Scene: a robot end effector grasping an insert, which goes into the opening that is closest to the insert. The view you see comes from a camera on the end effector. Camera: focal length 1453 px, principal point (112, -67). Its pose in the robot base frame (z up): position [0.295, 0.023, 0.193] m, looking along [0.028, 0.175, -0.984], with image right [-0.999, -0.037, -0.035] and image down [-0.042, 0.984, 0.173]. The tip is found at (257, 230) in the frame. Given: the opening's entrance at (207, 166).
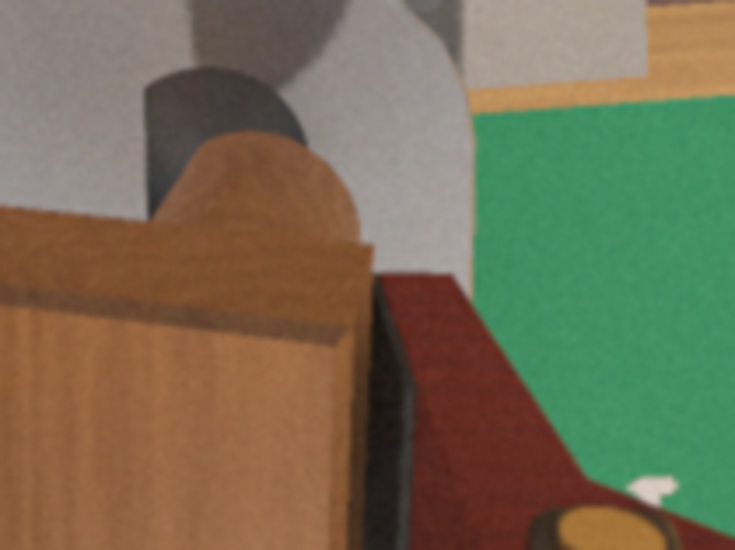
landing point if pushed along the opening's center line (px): (251, 190)
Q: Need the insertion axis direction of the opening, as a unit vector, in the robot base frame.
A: [0.00, 0.00, -1.00]
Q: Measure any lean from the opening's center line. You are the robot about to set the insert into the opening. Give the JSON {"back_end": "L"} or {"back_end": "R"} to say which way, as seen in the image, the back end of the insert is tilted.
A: {"back_end": "L"}
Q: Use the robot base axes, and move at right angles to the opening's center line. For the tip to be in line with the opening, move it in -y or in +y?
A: -y
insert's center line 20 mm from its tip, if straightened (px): (273, 321)
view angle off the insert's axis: 24°
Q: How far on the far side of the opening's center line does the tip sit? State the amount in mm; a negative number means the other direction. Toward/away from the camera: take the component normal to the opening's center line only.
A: +3
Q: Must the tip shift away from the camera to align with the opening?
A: no
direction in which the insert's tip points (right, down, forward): [0.27, -0.17, 0.95]
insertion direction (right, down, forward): [0.04, -0.17, 0.98]
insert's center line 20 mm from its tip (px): (216, 318)
